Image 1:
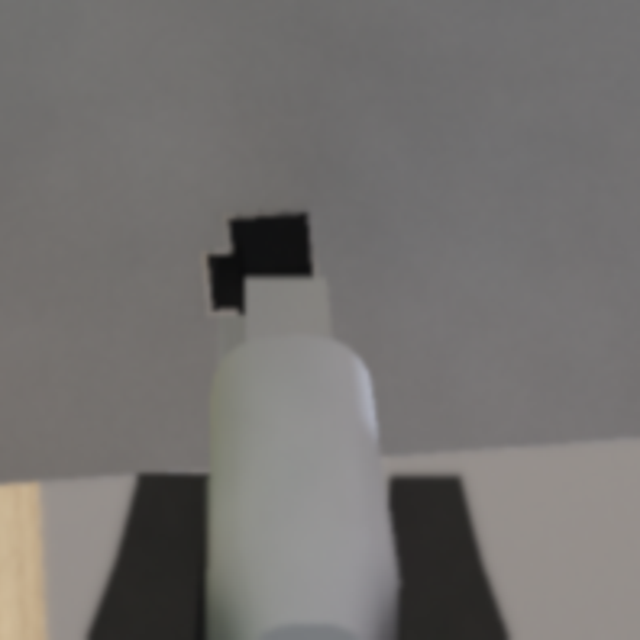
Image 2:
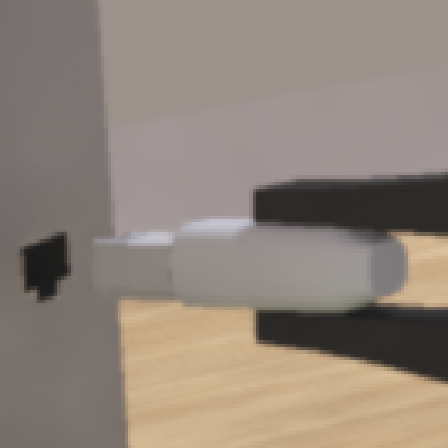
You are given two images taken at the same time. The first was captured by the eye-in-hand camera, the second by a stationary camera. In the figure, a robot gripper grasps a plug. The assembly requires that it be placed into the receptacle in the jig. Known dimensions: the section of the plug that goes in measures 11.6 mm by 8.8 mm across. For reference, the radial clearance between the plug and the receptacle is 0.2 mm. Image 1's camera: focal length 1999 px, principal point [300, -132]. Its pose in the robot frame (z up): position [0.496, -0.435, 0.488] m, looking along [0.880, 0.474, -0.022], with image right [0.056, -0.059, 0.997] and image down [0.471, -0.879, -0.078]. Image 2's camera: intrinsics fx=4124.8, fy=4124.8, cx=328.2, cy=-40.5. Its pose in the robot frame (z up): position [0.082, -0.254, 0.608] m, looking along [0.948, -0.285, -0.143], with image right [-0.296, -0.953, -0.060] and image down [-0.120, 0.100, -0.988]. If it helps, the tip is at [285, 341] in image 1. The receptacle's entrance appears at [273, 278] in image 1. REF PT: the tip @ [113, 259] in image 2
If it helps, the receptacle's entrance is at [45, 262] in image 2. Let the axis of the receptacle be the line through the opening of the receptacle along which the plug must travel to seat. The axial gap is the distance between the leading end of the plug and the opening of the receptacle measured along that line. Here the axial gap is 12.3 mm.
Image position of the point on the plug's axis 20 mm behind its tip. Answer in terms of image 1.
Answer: [292, 468]
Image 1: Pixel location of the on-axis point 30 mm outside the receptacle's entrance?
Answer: [267, 453]
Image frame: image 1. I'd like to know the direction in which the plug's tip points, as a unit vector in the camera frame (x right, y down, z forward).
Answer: [-0.03, -0.23, 0.97]
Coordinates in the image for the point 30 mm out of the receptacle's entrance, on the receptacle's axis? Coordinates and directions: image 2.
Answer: [215, 274]
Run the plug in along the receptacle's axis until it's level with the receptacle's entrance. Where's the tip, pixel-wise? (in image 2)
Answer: [44, 254]
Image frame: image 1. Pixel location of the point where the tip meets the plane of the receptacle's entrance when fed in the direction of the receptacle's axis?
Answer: [286, 277]
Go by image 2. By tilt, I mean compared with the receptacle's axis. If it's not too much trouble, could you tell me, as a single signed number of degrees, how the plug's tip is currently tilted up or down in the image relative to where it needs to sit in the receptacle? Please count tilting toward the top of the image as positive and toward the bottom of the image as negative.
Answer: -2.1°
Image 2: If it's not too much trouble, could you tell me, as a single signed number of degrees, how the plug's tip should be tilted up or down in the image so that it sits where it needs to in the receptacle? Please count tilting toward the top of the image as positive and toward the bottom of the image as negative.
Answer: +2.1°
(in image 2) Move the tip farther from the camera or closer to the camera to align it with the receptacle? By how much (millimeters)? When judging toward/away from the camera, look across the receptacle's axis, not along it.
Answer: 0.3 mm farther
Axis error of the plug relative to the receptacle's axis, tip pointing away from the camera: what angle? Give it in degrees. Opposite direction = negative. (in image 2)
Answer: +0.5
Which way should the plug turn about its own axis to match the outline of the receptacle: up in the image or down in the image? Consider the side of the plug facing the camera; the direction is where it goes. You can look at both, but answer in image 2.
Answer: Down
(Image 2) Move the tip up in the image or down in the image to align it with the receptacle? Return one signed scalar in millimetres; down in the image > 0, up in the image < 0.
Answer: +1.1
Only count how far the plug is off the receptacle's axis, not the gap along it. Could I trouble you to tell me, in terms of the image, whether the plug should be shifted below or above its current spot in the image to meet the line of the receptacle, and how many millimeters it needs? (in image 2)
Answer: Below, 1.1 mm
